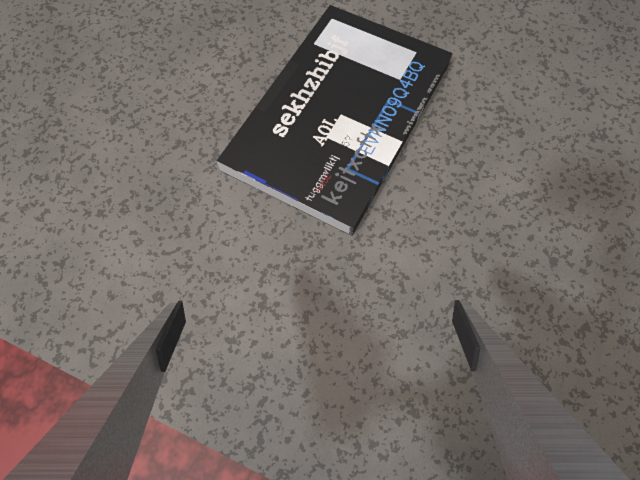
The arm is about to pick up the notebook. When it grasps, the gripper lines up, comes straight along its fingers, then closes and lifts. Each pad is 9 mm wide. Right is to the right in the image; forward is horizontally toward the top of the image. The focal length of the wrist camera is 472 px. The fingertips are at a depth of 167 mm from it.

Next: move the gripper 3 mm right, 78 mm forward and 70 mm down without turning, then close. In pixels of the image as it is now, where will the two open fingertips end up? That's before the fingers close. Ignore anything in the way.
(240, 202) and (412, 202)

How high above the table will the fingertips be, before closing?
12 mm

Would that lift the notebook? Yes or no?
No
